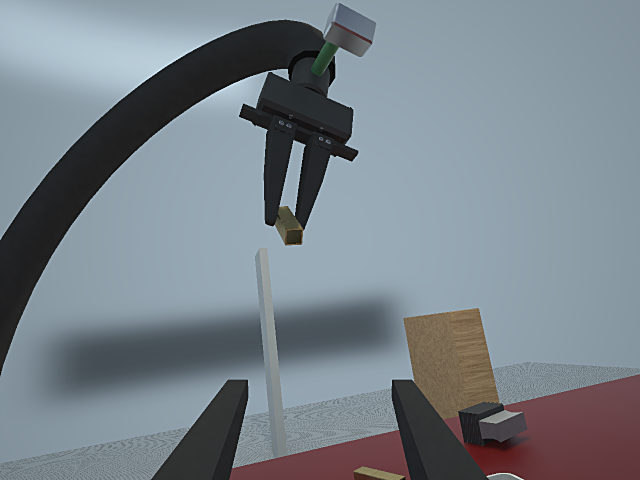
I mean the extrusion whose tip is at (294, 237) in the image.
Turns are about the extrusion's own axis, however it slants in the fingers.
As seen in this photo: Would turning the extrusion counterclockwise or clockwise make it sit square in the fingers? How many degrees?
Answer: 18° clockwise
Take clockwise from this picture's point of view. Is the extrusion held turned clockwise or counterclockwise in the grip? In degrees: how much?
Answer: 18° counterclockwise
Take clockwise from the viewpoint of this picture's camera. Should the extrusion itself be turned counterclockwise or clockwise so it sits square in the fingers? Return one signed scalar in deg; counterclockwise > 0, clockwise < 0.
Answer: -18
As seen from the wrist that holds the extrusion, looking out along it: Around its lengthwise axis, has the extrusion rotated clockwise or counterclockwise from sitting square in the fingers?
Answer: Clockwise
